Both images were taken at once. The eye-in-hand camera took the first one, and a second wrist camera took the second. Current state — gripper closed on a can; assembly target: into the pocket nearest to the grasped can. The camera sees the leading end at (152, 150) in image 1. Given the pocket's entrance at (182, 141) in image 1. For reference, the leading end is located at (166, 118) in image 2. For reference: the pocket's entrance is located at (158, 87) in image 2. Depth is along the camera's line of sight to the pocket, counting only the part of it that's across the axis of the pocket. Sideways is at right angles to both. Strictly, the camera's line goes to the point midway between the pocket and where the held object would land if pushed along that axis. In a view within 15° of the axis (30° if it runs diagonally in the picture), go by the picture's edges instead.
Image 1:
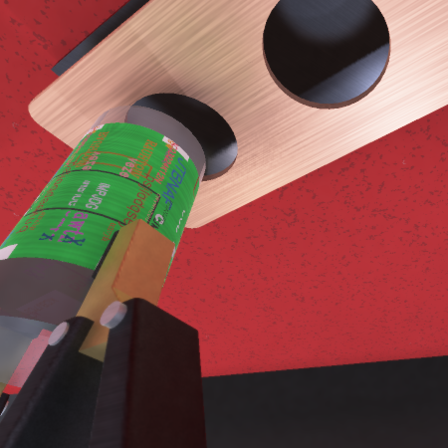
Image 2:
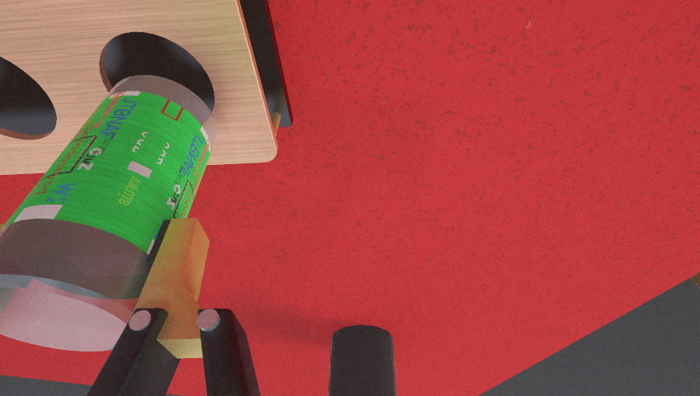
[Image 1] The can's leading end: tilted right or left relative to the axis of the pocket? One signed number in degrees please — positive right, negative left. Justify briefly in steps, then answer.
Leading end at (152, 150)
50 mm back along its center line: (97, 253)
If it were straight, that would be at (105, 256)
The difference has a component of 8.0 px left
At about 3.89 px/mm, that's 8.0 / 3.89 = 2.1 mm
Its back end leans asin(2.1 / 50) = 2° that way, so its leading end points right
Answer: 2
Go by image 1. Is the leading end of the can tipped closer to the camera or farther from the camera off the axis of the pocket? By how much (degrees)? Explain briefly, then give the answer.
Leading end at (152, 150)
50 mm back along its center line: (97, 253)
If it were straight, that would be at (105, 256)
The difference has a component of 0.4 px closer to the camera
At about 1.86 px/mm, that's 0.4 / 1.86 = 0.2 mm
Its back end leans asin(0.2 / 50) = 0° that way
Answer: 0°
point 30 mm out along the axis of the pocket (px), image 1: (163, 193)
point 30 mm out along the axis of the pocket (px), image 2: (126, 130)
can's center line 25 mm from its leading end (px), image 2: (142, 161)
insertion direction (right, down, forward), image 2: [0.02, -0.71, 0.70]
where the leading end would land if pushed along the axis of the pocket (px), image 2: (175, 103)
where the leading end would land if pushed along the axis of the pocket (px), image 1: (160, 132)
